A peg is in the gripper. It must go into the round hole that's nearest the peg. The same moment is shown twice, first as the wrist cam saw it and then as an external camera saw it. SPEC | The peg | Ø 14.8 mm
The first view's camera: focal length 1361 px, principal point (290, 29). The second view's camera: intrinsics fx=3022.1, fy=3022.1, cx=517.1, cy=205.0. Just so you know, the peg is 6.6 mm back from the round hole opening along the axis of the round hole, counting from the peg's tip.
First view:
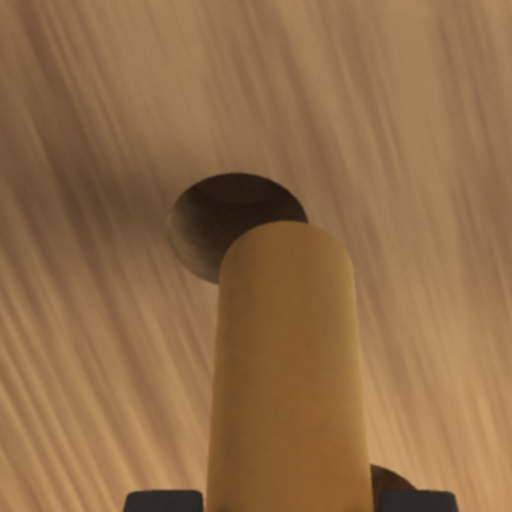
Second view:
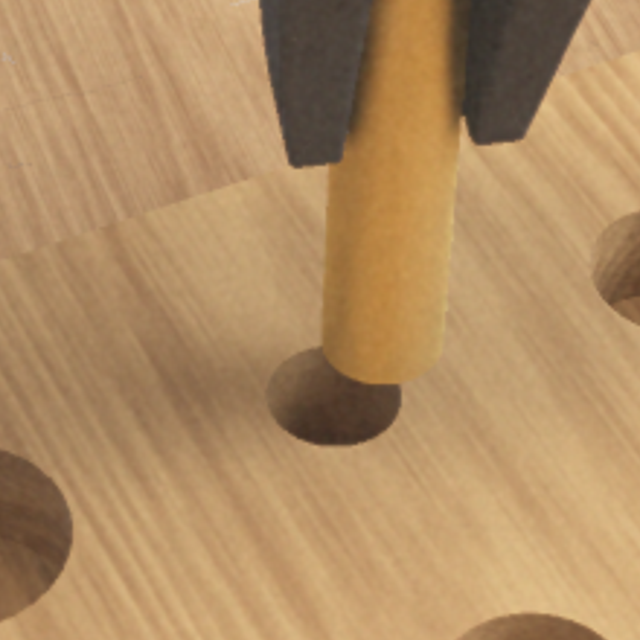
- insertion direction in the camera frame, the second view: [-0.08, 0.71, 0.70]
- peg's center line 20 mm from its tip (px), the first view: (287, 386)

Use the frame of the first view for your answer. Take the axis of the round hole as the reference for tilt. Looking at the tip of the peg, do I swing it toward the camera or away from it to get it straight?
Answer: Toward

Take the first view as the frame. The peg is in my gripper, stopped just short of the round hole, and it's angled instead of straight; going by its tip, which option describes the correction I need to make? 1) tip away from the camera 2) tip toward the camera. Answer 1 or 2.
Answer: 2
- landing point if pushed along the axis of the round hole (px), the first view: (286, 230)
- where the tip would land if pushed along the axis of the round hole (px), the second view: (378, 388)
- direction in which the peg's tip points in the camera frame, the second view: [-0.07, 0.74, 0.67]
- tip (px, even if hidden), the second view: (381, 352)
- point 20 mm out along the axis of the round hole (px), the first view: (231, 349)

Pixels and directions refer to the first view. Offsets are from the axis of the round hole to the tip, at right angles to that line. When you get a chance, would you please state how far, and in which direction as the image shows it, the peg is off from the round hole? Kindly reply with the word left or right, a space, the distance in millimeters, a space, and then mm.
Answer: right 5.6 mm

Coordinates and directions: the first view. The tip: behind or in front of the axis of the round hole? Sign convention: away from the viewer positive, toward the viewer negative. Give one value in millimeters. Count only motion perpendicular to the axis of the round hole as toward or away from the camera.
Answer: -0.4
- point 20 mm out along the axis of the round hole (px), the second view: (339, 283)
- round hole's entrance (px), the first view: (238, 231)
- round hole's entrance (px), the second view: (334, 395)
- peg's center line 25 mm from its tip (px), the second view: (390, 200)
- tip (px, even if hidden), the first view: (286, 266)
